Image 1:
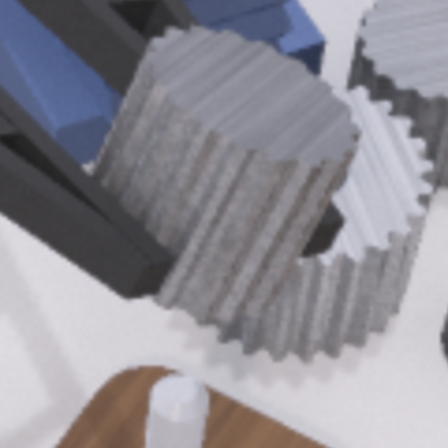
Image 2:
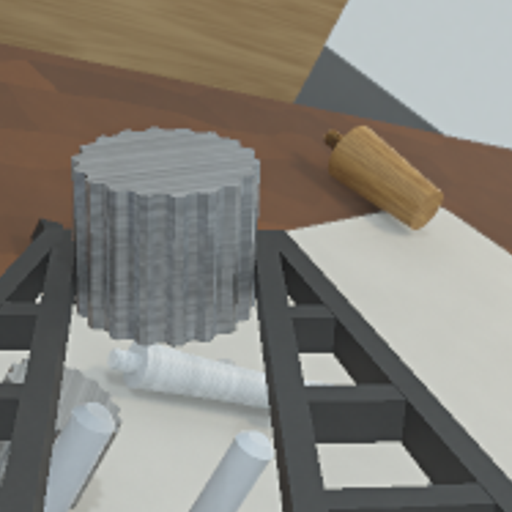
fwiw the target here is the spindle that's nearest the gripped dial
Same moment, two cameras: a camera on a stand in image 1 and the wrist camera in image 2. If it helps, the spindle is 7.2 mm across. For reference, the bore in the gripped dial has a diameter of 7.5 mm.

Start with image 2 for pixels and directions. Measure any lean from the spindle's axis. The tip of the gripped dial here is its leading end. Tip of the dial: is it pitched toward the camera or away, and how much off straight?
Away, 6°
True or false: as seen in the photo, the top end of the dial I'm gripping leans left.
True
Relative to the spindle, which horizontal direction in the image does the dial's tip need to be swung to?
Left
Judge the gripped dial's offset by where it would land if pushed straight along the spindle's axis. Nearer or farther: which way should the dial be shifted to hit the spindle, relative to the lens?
Farther
